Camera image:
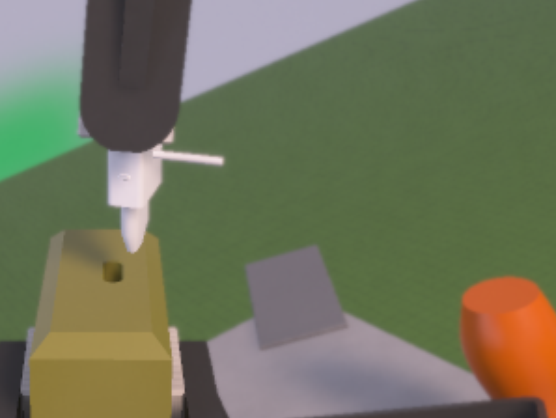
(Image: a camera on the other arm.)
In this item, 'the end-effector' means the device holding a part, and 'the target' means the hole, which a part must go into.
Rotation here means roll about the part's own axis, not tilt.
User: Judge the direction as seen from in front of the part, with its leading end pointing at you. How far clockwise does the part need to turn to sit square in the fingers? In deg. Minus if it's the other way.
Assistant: 17
